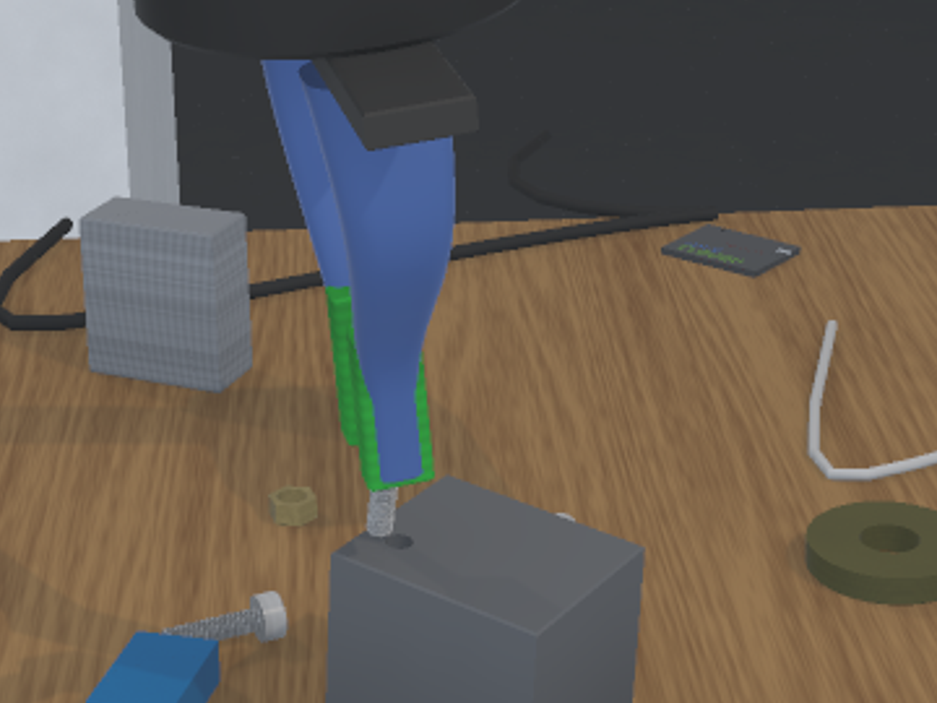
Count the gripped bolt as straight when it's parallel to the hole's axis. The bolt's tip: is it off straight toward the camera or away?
Away, by 11.6°.

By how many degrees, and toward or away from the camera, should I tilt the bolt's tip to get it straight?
11.6 degrees, toward the camera.

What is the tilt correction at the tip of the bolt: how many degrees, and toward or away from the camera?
11.6° toward the camera

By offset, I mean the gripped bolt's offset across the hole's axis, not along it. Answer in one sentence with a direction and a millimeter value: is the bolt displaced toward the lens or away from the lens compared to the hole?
It is displaced 2 mm away from the lens.

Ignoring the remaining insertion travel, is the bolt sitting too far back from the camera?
Yes.

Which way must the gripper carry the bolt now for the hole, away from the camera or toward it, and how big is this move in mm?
Toward the camera, 2 mm.

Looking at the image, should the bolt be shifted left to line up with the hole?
No

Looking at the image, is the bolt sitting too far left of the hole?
Yes
